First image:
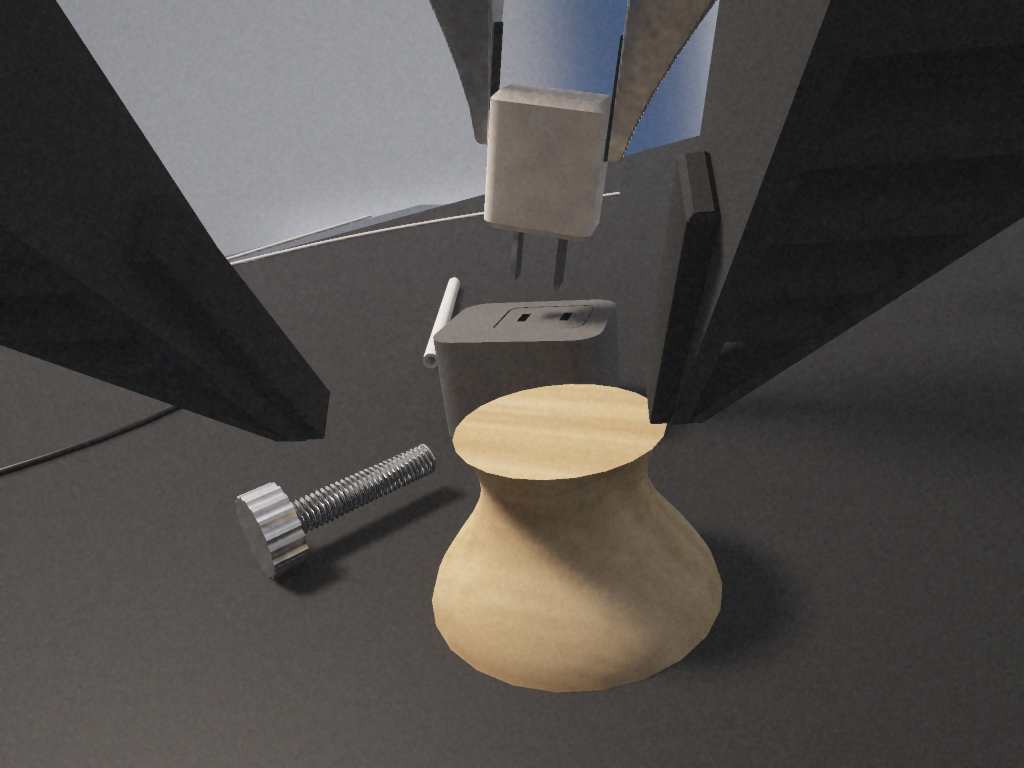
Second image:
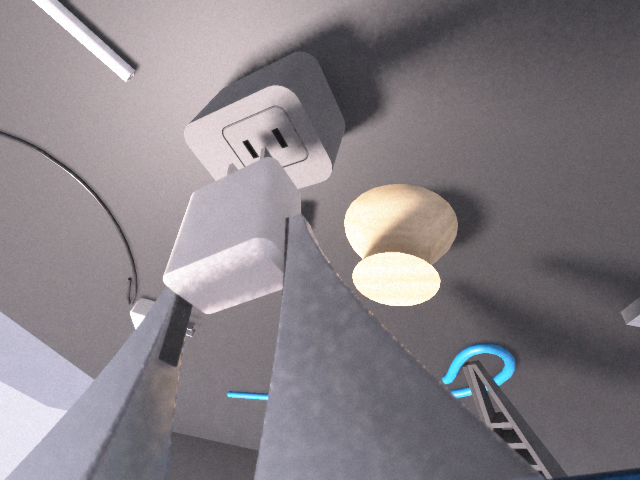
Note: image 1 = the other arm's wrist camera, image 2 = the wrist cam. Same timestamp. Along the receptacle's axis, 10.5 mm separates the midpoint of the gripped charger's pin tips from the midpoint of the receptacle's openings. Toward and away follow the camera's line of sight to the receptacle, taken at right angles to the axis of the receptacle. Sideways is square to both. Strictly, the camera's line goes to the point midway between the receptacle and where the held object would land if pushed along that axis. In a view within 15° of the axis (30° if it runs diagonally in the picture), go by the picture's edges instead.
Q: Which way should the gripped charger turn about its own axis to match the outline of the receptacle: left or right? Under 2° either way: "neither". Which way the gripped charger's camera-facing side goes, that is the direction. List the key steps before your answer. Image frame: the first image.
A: Across its tip, its midline runs from (512,278) to (560,286)
Matched to the receptacle, that would run from (512,278) to (560,286)
So it's rolled about 0°
=> neither

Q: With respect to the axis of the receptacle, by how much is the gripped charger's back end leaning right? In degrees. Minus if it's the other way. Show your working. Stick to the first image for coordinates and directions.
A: Tip at (536,282)
50 mm back along its center line: (554,95)
If it were straight, that would be at (516,93)
The difference has a component of 37.4 px right
At about 3.95 px/mm, that's 37.4 / 3.95 = 9.5 mm
Its back end leans asin(9.5 / 50) = 11° that way, so its tip points left
=> 11

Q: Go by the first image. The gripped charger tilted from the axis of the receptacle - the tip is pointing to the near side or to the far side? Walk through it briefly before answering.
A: If it were straight, the gripped charger would be seen about 76° from end-on
It's seen about 67° from end-on
Its back end leans 76 - 67 = 9° to the near side, so its tip points to the far side
=> Far side

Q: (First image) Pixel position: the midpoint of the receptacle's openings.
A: (544,317)

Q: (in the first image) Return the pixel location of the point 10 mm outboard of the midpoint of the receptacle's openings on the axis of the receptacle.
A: (541,283)

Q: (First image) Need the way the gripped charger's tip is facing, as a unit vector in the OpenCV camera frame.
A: [-0.07, 0.85, 0.51]

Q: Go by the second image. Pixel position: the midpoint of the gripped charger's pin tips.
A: (252,162)

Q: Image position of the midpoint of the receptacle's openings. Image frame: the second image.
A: (265,144)

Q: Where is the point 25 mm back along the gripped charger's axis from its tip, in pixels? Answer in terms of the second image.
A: (244,212)

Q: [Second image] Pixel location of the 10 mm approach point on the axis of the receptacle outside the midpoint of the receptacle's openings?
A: (255,159)

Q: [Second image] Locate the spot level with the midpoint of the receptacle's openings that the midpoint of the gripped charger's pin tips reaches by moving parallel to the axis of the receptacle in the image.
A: (262,145)

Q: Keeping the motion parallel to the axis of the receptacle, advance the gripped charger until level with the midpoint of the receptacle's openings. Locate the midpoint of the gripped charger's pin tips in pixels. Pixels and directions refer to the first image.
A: (540,317)
